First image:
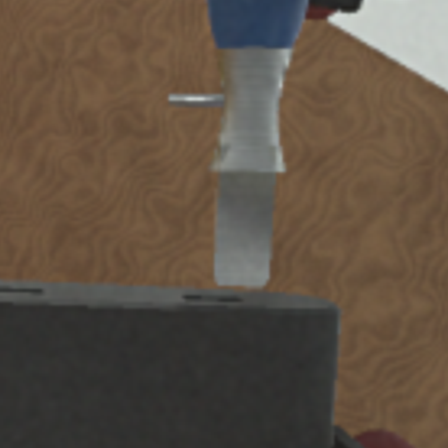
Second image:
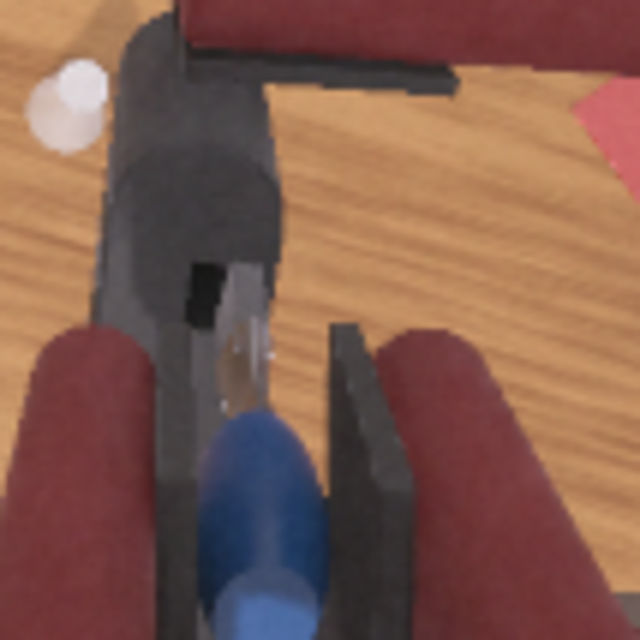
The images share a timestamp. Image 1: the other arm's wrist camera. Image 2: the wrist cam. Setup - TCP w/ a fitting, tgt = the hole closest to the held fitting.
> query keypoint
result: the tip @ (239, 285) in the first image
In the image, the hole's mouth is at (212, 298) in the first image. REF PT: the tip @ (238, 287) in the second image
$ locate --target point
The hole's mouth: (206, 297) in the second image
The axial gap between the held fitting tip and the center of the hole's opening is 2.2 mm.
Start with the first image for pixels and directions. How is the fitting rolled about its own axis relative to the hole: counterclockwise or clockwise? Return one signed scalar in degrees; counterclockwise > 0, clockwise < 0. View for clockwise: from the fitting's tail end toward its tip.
-7

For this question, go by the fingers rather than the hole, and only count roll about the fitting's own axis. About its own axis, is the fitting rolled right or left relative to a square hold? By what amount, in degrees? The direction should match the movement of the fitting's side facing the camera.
Left, 14°

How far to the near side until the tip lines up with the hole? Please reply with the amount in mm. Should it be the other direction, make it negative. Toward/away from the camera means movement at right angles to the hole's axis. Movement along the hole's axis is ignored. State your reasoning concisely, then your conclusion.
The first image: tip at (239, 285), hole at (212, 298)
The second image: tip at (238, 287), hole at (206, 297)
Let g be the gap along the axis, d the offset away from the first image's camera, and s the offset to the right in the first image
s ≈ 3.0 mm
In the first image it looks 1.9 mm out along the axis: 0.99 g + 0.13 d = 1.9
In the second image it looks 3.0 mm across the axis (right is positive): -0.92 d + 0.38 s = 3.0
Solving: g = 2.2 mm, d = -2.0 mm
Final answer: -2.0

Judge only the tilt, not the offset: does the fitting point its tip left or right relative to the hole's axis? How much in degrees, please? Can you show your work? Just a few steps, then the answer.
Tip at (239, 285)
30 mm back along its center line: (254, 33)
If it were straight, that would be at (254, 33)
The difference has a component of 0.0 px right
At about 8.98 px/mm, that's 0.0 / 8.98 = 0.0 mm
Its tail end leans asin(0.0 / 30) = 0° that way
Final answer: 0°
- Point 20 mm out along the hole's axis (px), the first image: (221, 136)
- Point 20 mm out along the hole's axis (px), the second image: (211, 410)
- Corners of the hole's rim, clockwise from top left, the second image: (192, 261), (231, 266), (221, 333), (182, 328)
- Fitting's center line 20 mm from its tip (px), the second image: (247, 401)
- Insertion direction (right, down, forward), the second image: [0.05, -0.32, 0.95]
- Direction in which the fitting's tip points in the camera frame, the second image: [0.05, -0.32, 0.95]
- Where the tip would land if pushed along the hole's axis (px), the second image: (237, 276)
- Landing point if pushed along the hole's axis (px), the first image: (238, 302)
